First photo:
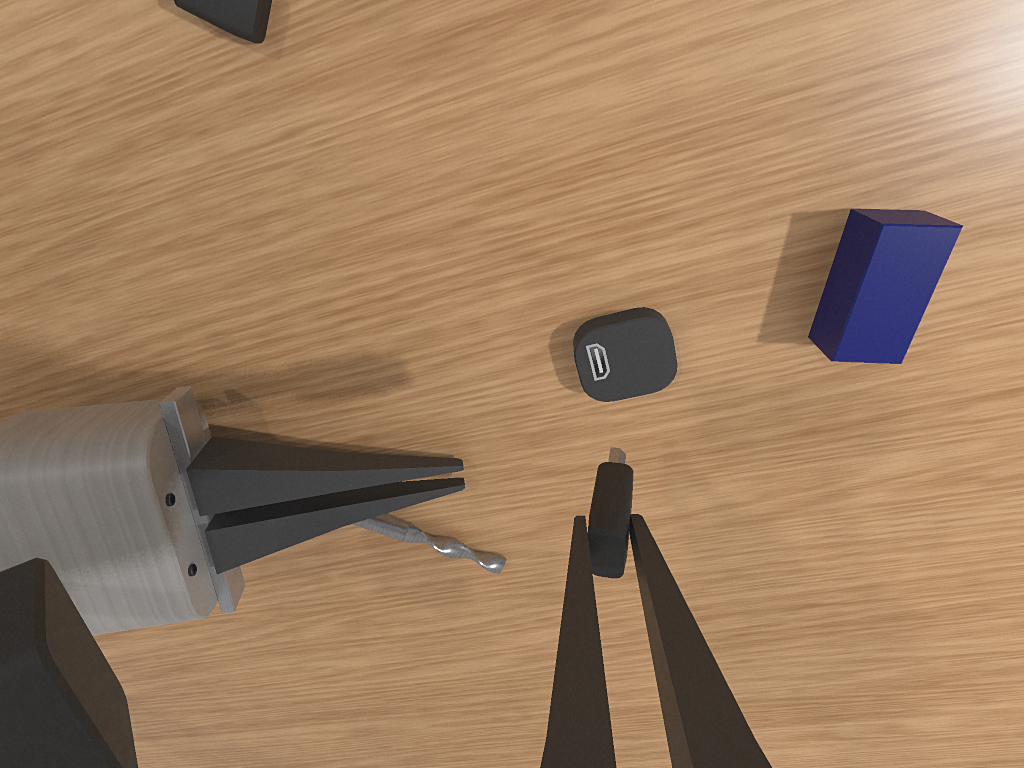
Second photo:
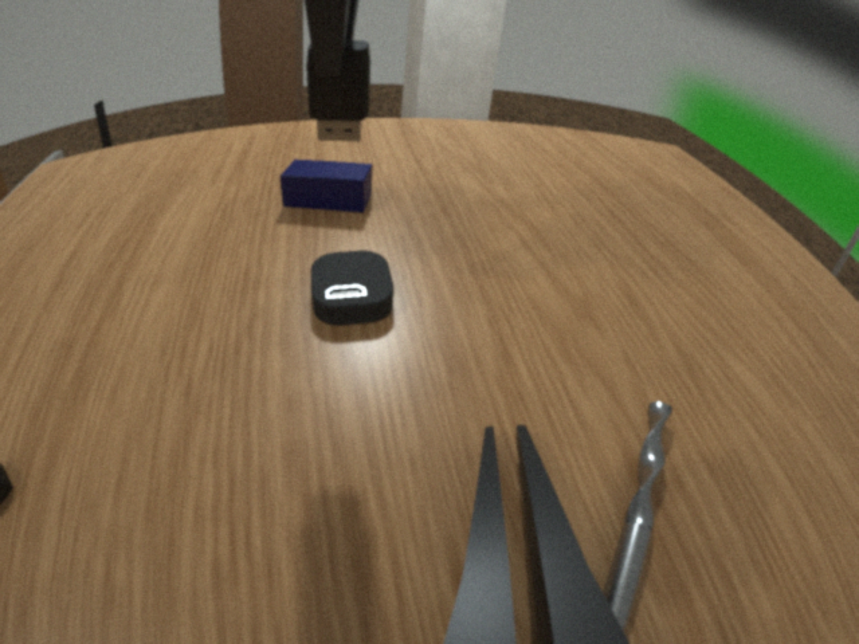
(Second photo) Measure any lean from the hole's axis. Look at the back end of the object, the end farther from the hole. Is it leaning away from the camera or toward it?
Toward it
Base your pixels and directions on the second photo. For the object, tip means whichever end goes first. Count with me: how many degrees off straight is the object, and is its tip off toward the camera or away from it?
11 degrees, away from the camera.
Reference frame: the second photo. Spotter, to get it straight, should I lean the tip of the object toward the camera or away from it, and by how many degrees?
Toward the camera, 11°
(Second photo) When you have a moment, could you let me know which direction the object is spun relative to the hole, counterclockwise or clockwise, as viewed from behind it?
Clockwise
